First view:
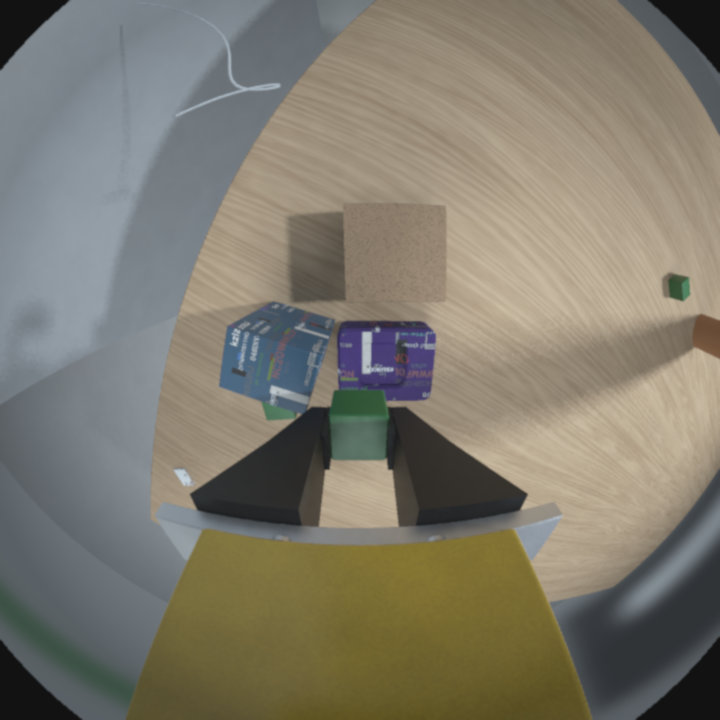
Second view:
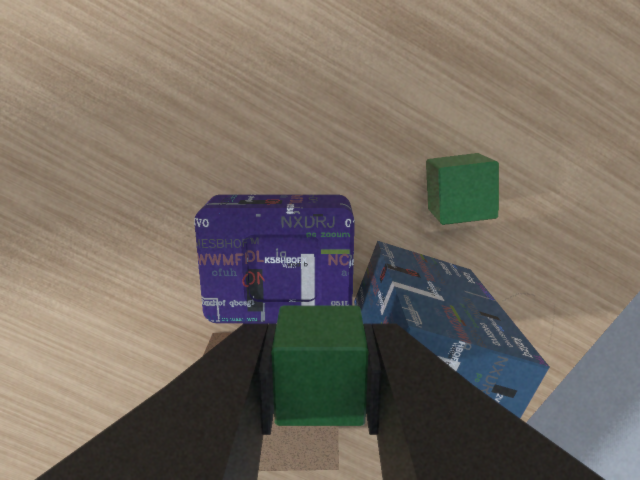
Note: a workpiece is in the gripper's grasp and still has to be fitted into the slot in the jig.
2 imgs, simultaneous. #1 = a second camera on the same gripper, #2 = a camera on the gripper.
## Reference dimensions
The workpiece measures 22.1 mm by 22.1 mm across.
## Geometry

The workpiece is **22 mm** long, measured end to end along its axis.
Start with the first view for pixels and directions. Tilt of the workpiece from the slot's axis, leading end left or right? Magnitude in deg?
0°
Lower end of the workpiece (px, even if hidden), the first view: (358, 411)
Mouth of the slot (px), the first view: (382, 366)
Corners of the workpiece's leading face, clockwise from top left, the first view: (334, 390), (383, 390), (381, 430), (336, 430)
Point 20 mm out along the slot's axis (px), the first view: (385, 379)
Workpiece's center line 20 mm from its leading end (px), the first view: (358, 437)
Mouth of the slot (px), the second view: (282, 272)
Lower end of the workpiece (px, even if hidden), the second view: (320, 340)
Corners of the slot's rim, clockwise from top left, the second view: (245, 238), (317, 238), (317, 303), (248, 303)
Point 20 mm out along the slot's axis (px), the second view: (277, 294)
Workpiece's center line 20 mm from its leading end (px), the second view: (320, 385)
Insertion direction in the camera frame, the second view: [0.00, -0.33, 0.95]
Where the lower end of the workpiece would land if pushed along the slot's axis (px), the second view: (320, 268)
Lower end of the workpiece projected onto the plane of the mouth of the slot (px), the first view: (358, 368)
